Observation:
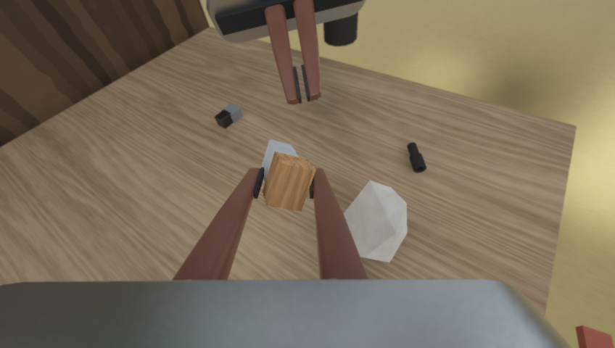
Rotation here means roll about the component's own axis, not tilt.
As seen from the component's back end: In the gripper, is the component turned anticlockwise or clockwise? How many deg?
Clockwise, 19 degrees
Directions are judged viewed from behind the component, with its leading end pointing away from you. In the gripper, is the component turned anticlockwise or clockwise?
Clockwise
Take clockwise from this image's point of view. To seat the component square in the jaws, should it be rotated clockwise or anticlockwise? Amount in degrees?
Anticlockwise, 19 degrees
